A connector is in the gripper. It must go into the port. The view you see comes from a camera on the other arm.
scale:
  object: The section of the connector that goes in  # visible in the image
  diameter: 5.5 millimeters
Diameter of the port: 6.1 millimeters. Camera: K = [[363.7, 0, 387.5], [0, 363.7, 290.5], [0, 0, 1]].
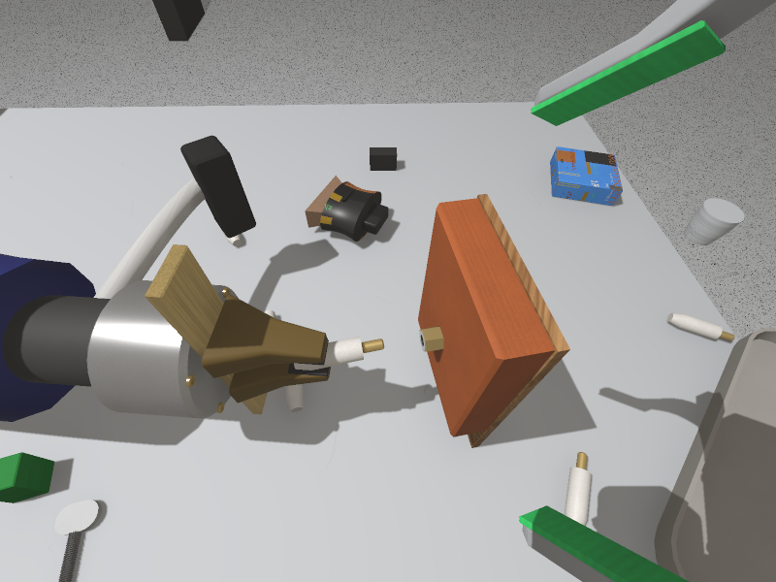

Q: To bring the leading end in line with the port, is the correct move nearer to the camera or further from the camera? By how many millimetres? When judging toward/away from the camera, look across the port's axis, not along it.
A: Hard to tell from this view: somewhere between 3.0 mm nearer and 8.0 mm further. I'd look again from closer, or from another side.
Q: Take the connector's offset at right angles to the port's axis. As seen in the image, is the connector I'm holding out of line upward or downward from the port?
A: upward
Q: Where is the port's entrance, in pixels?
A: (422, 340)
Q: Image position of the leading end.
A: (383, 343)
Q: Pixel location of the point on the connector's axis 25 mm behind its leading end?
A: (333, 353)
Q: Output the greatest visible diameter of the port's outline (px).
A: 12 px
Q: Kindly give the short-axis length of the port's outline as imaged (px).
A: 2 px
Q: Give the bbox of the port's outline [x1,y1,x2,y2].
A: [420, 334, 423, 346]
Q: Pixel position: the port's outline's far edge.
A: (421, 340)
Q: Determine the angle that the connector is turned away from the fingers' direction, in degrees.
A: 17°
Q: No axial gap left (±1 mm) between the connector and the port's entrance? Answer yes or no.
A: No
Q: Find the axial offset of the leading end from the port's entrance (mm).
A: 20.5 mm
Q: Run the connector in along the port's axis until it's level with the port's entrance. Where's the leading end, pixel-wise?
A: (423, 336)
